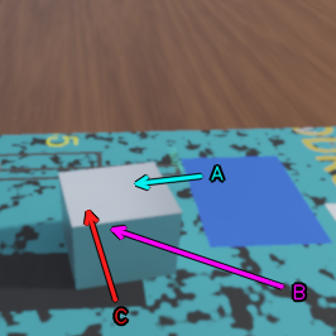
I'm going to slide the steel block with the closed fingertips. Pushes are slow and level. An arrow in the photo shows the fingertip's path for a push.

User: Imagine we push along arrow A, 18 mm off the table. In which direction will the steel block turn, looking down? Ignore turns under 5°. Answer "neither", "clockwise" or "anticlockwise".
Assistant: anticlockwise

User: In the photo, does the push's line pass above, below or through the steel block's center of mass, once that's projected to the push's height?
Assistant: Above it

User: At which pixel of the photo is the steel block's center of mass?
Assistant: (116, 223)

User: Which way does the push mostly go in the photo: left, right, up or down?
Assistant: left
